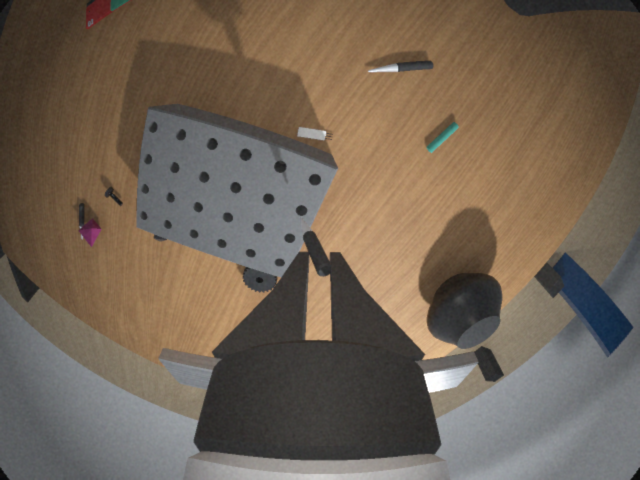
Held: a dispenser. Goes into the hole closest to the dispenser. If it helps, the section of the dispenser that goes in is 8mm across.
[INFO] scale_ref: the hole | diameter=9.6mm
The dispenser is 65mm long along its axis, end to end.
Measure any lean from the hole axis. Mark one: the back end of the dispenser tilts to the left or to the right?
right
